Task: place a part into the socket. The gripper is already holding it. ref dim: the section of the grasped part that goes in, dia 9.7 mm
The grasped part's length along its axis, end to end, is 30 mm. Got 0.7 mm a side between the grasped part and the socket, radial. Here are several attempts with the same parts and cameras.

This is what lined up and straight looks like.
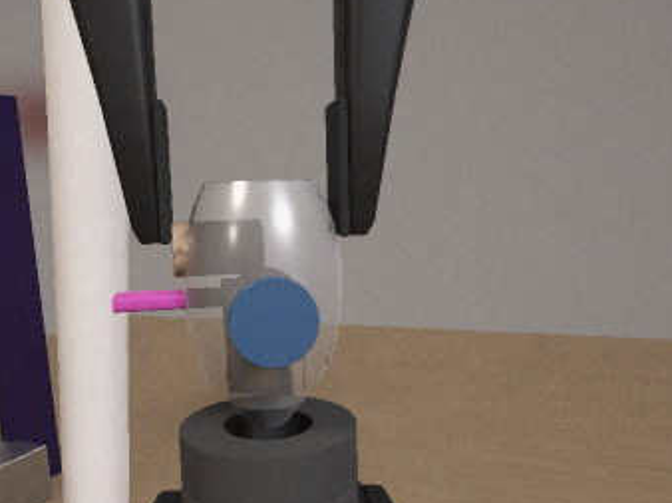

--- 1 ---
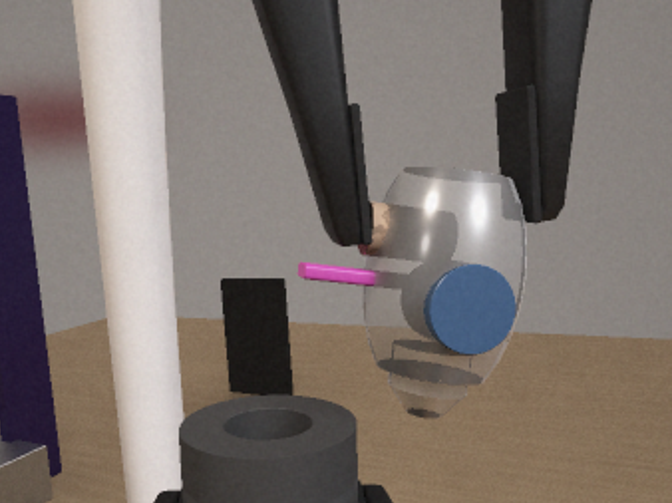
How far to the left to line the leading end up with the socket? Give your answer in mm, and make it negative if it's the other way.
+19
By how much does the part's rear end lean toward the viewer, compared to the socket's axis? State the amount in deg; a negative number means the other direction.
-4
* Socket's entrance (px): [268, 422]

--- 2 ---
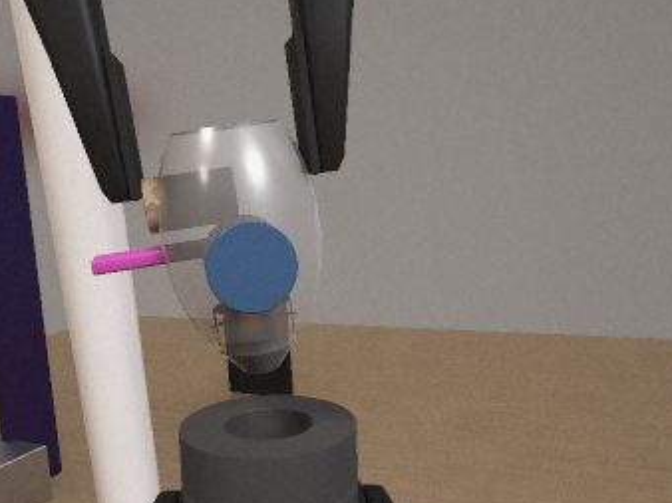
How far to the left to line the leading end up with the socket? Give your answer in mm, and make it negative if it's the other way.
-1
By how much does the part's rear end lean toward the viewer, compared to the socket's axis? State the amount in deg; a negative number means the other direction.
+3
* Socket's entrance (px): [268, 422]

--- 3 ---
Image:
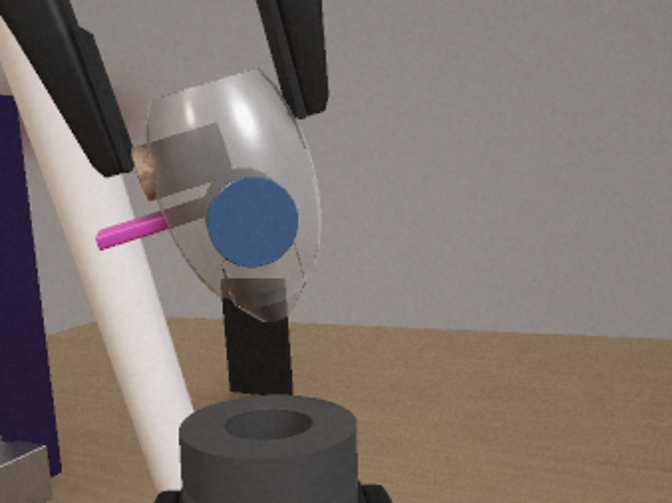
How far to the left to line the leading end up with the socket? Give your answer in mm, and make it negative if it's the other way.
+2
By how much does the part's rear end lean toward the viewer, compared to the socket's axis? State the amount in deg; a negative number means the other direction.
+10
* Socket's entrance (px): [268, 422]

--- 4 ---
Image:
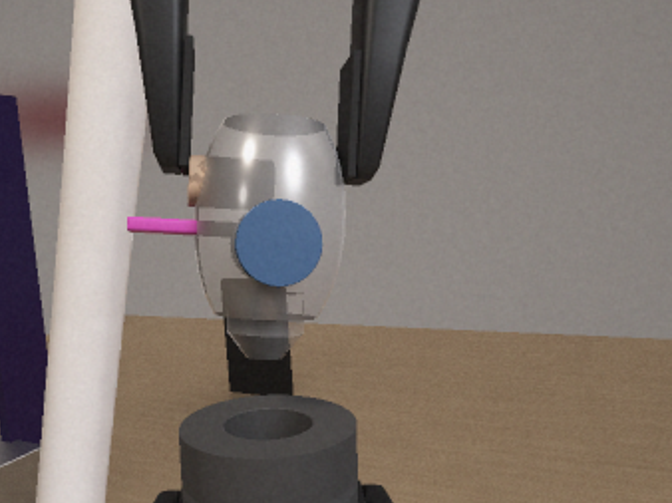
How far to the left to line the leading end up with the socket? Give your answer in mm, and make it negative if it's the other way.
0
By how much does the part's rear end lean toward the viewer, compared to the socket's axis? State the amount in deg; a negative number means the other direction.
-6
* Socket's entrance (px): [268, 422]

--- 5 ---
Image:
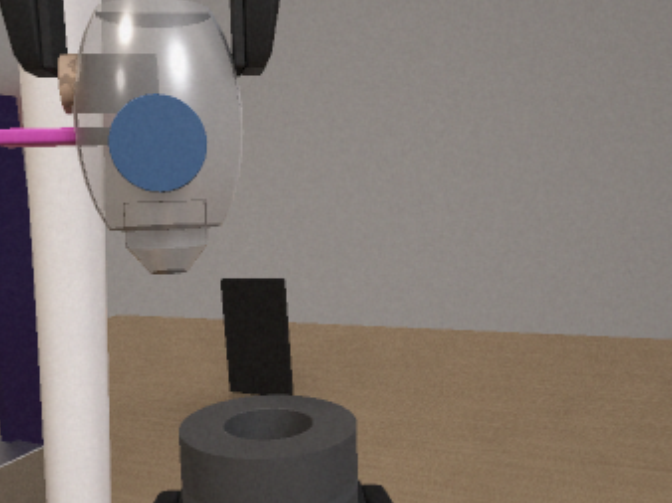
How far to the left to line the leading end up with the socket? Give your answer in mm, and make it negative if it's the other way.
-11
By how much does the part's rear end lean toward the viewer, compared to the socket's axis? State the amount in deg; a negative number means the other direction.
0
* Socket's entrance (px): [268, 422]

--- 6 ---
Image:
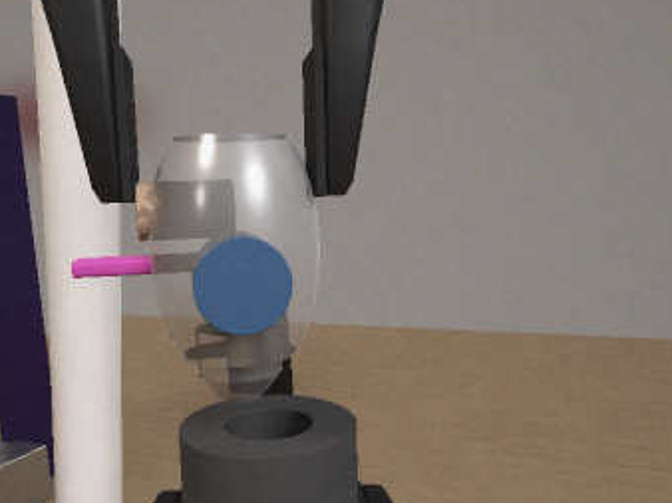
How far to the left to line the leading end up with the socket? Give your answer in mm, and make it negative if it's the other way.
-3
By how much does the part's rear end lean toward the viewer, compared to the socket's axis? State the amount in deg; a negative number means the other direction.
0
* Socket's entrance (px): [268, 422]

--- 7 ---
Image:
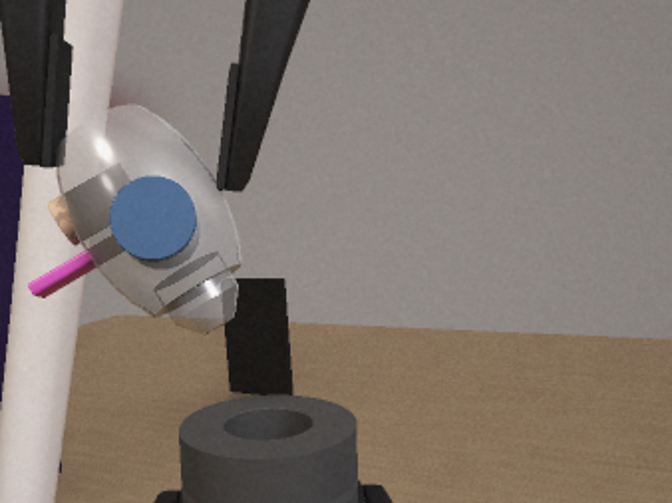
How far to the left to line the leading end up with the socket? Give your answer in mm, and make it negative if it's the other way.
-6
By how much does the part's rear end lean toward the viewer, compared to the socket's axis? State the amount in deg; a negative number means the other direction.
-13
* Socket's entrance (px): [268, 422]
